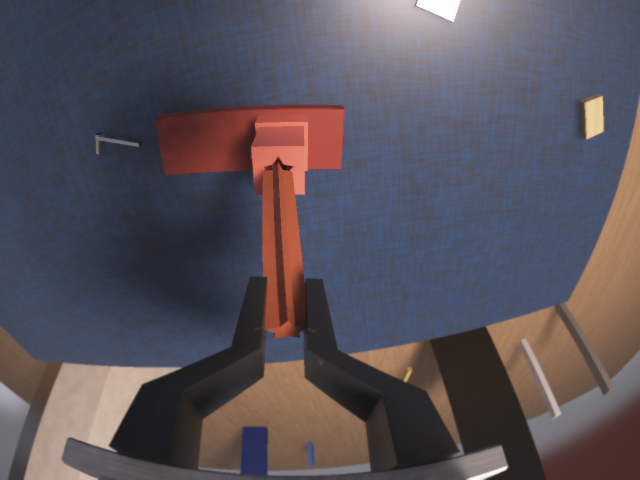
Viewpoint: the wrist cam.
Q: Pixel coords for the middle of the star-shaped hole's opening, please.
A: x=278, y=171

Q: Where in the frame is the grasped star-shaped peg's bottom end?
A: x=277, y=175

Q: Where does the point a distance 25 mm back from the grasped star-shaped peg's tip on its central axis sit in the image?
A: x=279, y=221

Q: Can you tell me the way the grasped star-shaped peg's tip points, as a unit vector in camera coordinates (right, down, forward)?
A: [-0.13, -0.76, 0.64]

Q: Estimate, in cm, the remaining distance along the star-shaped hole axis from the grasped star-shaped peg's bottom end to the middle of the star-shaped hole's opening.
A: 0.4 cm

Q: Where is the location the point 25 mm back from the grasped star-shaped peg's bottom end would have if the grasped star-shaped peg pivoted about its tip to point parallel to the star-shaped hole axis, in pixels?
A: x=273, y=208

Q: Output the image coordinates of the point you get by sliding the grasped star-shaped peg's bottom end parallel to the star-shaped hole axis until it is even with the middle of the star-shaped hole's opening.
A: x=278, y=171

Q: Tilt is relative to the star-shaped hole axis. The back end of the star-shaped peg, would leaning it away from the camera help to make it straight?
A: No

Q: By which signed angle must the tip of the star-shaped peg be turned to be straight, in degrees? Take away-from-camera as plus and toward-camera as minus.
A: +11°

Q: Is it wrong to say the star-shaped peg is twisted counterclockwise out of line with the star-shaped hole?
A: Yes

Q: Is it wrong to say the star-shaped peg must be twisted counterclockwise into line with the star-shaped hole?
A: No

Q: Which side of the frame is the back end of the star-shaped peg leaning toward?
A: Right

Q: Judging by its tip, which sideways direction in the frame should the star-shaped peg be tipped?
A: Right
